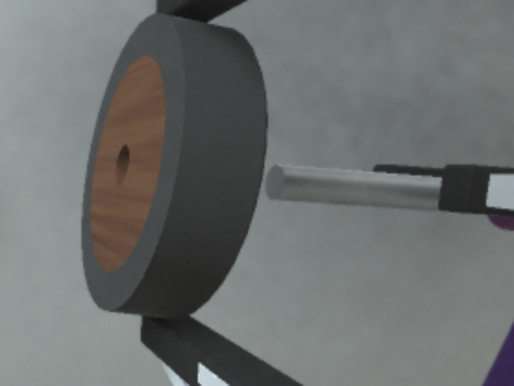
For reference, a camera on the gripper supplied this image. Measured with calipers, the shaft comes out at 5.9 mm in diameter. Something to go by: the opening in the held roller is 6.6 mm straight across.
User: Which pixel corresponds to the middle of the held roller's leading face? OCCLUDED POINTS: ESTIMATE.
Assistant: [190, 176]
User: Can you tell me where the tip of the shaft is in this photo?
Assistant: [274, 182]
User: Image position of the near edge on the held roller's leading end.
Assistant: [264, 182]
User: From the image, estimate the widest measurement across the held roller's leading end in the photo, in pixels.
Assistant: 295 px
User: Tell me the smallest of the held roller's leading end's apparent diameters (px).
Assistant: 120 px
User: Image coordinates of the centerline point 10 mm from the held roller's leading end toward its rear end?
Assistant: [131, 166]
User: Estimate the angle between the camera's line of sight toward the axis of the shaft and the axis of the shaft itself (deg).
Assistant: 60°
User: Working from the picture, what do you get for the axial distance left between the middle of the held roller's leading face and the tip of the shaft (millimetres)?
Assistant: 14.3 mm
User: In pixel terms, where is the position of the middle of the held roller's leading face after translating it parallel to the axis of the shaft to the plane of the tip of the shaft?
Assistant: [272, 182]
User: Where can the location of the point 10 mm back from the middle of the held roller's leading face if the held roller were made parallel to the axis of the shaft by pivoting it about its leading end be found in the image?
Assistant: [131, 172]
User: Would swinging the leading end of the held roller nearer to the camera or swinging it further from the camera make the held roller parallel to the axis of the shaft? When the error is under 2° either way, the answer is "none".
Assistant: none
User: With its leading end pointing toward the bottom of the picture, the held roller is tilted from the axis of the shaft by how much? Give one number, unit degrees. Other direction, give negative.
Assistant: 5
